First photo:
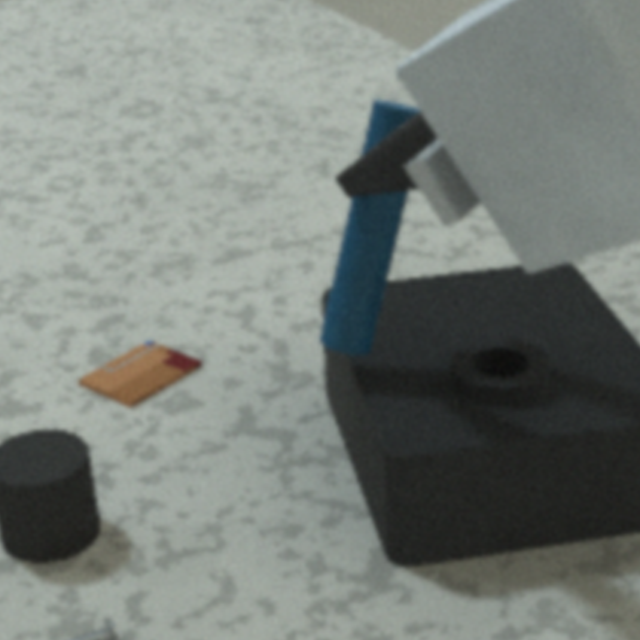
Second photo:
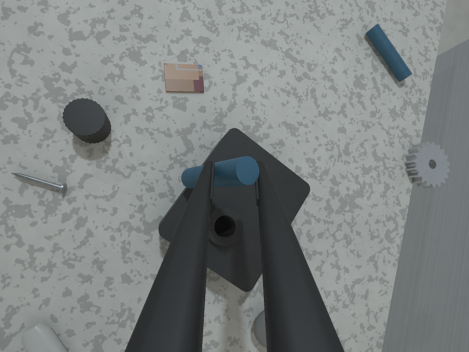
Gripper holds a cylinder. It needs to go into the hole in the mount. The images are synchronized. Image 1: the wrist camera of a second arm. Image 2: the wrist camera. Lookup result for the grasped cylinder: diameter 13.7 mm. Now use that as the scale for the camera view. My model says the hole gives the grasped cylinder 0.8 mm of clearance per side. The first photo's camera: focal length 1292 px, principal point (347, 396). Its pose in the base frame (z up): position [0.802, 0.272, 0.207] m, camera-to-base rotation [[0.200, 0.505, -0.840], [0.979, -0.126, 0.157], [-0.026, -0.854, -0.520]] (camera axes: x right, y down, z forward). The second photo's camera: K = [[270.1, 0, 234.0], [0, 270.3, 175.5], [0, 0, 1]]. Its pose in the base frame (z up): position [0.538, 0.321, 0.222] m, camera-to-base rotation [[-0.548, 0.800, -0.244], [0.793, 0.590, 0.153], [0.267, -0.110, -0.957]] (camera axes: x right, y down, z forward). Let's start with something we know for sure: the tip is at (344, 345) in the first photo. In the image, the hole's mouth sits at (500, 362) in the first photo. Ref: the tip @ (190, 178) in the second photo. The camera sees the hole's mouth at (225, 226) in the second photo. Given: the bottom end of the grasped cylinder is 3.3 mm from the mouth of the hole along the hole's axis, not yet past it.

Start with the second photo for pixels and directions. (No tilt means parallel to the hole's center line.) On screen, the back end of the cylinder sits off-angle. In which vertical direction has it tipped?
Down
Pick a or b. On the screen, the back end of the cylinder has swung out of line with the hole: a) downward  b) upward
a
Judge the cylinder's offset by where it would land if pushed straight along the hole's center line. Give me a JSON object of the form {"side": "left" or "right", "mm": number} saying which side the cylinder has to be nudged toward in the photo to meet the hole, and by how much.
{"side": "right", "mm": 24}
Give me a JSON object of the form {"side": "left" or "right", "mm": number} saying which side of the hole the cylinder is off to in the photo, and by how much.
{"side": "left", "mm": 24}
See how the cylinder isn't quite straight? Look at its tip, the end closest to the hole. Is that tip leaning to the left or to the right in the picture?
Left
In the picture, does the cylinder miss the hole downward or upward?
It misses upward in the picture.
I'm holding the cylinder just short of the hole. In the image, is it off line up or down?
up
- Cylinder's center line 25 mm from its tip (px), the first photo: (366, 254)
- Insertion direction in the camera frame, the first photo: [0.03, 0.85, 0.52]
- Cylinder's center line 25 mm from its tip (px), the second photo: (209, 175)
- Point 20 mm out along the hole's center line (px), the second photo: (232, 228)
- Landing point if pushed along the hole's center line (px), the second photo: (190, 178)
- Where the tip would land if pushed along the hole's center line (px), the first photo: (345, 356)
